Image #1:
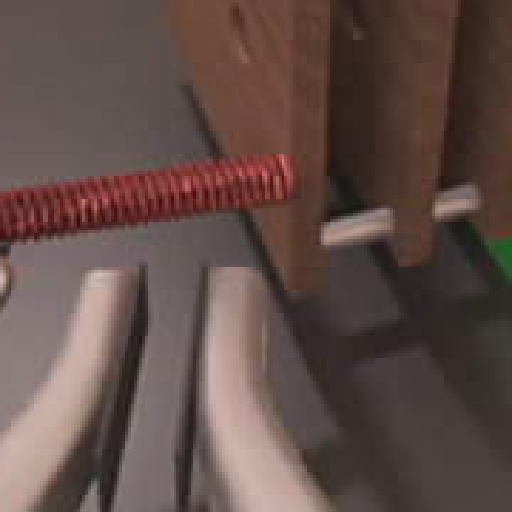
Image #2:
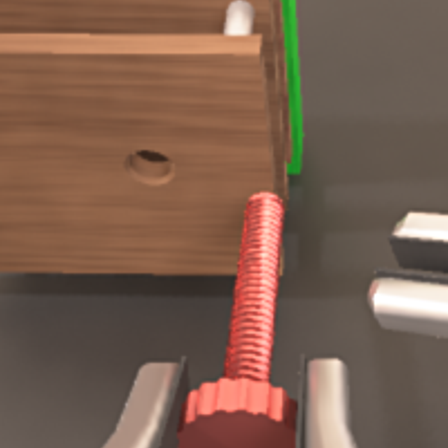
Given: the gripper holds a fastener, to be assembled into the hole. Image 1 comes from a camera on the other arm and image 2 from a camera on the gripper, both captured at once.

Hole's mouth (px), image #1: (239, 34)
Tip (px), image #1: (283, 177)
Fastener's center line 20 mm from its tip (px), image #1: (151, 196)
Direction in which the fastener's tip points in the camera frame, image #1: [0.92, -0.08, 0.39]
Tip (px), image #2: (265, 206)
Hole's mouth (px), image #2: (150, 167)
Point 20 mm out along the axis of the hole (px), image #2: (130, 249)
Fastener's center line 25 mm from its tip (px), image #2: (255, 297)
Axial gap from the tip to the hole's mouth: 0.07 cm
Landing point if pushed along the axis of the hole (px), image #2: (265, 203)
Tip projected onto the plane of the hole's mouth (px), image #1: (287, 176)
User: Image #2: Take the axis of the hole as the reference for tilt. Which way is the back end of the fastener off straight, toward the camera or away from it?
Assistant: Toward the camera, by 9°.
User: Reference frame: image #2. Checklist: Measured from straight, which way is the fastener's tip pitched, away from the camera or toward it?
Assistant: The tip is pitched 9° away from the camera.
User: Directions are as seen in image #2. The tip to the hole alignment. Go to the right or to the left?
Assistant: Left
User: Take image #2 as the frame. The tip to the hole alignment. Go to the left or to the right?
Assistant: Left
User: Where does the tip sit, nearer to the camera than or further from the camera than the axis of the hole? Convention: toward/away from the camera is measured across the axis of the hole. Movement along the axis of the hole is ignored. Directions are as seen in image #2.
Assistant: Further
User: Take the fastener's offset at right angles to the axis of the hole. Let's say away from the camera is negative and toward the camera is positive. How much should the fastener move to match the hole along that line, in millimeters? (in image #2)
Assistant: +5.3 mm
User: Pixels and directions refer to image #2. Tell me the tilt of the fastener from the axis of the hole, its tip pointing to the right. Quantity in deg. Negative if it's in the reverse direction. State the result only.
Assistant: 1
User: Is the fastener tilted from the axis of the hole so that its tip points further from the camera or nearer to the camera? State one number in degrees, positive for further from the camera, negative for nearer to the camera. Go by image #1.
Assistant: 7
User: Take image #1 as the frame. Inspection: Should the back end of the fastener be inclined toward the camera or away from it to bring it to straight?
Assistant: The back end should be inclined 7° away from the camera.
